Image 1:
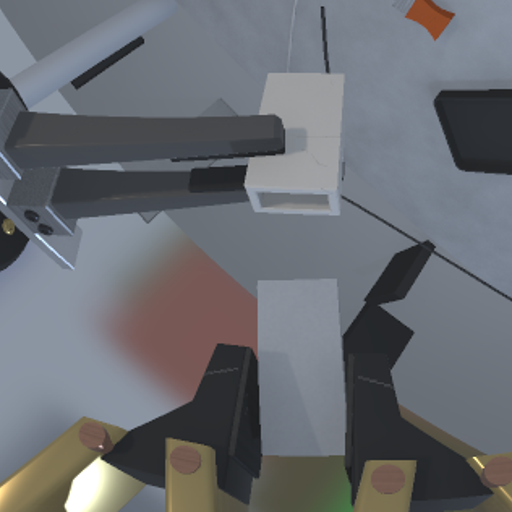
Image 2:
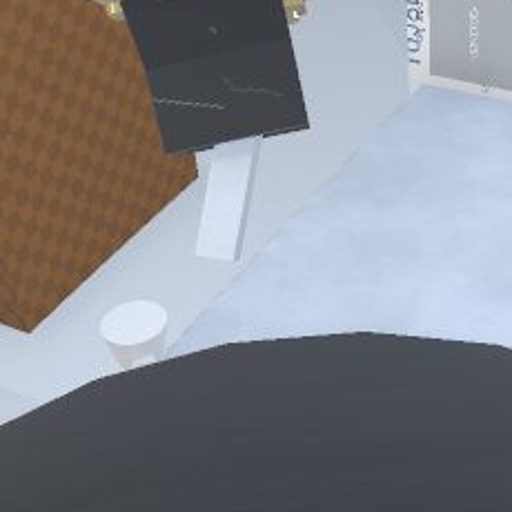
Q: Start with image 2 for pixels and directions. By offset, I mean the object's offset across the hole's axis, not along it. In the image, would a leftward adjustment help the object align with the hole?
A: No

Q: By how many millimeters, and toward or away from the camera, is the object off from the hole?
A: 5.6 mm away from the camera.

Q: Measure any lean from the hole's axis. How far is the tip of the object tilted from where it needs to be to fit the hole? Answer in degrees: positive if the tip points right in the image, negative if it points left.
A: -11°

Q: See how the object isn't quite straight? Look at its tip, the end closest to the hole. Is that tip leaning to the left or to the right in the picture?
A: Left

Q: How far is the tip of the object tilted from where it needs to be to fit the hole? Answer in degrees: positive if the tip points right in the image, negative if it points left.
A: -11°

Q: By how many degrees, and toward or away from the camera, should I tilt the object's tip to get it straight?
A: 4 degrees, away from the camera.
